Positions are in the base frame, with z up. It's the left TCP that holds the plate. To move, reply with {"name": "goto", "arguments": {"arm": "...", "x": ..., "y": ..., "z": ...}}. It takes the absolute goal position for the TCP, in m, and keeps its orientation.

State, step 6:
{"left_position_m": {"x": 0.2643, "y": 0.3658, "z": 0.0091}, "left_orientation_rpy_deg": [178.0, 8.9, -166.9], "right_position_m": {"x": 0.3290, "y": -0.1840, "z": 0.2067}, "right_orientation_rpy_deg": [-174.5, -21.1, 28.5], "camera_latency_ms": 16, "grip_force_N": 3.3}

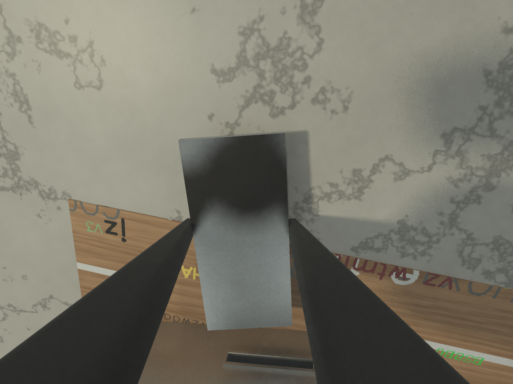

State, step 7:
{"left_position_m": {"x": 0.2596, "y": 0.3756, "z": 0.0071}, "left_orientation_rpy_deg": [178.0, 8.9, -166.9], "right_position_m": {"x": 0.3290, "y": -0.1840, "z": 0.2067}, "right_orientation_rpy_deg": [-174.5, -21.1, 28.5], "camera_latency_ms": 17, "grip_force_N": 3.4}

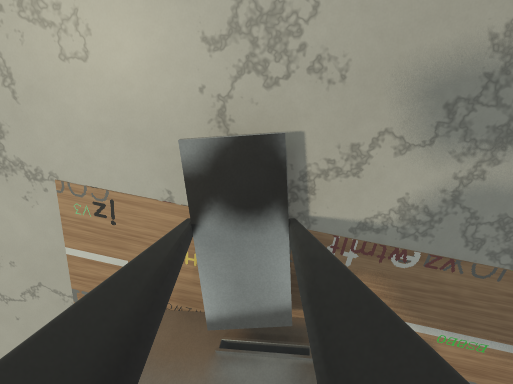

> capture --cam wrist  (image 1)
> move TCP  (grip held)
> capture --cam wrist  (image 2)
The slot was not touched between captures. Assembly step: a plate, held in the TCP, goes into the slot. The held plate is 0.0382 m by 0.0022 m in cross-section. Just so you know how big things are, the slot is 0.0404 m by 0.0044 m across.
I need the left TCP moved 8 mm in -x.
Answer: {"name": "goto", "arguments": {"arm": "left", "x": 0.2516, "y": 0.3756, "z": 0.0071}}
